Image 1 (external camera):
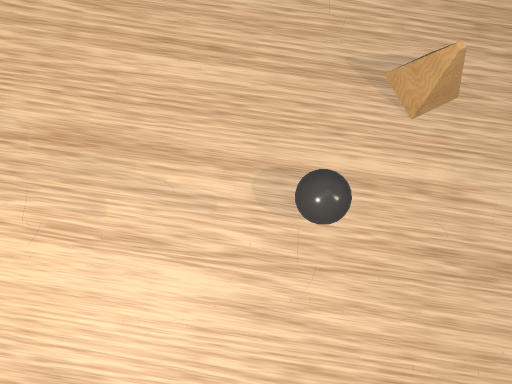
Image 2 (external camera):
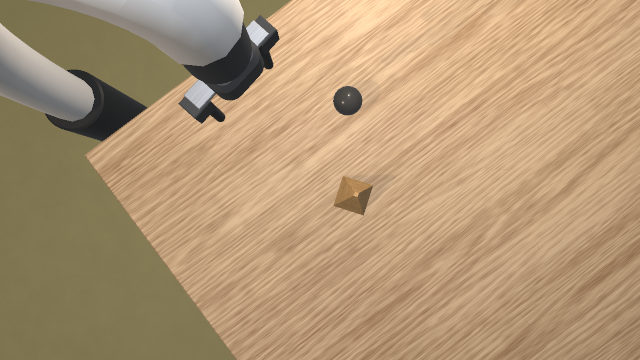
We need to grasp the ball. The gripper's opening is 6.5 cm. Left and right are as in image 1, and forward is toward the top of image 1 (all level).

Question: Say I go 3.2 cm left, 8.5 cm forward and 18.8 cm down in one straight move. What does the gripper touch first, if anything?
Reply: Nothing
